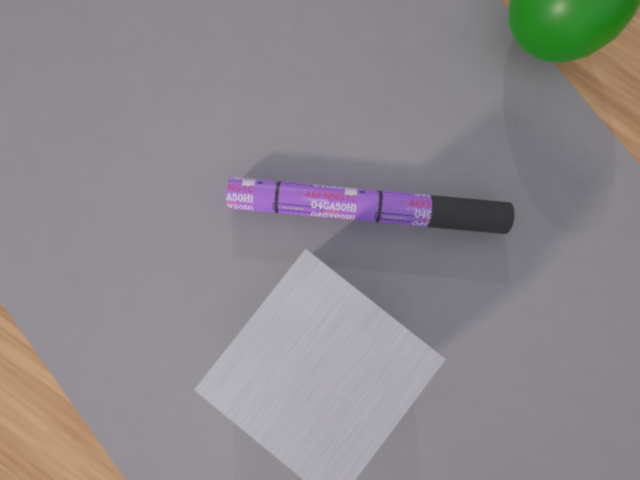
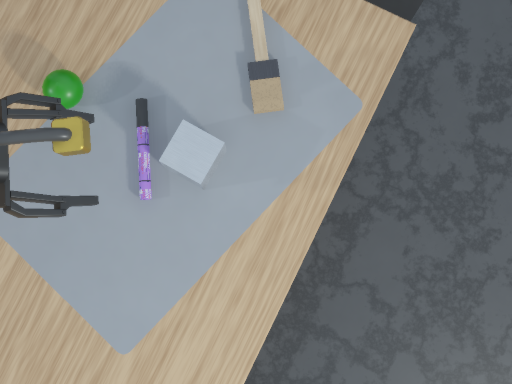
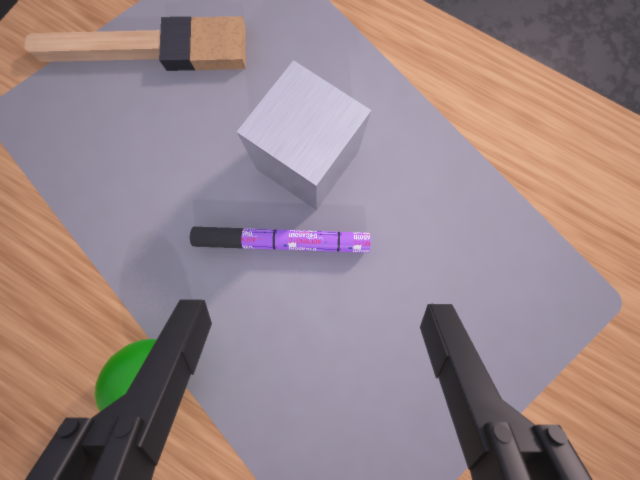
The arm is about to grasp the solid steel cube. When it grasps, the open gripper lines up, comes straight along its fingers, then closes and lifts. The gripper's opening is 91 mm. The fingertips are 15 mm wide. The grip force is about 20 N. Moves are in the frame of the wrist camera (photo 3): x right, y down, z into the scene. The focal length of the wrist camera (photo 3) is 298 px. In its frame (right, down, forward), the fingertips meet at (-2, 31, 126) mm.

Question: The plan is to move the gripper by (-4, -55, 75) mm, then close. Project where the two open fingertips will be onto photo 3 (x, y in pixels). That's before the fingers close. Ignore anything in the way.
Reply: (244, 204) and (379, 206)

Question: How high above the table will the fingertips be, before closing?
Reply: 49 mm

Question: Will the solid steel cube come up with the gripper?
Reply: No.
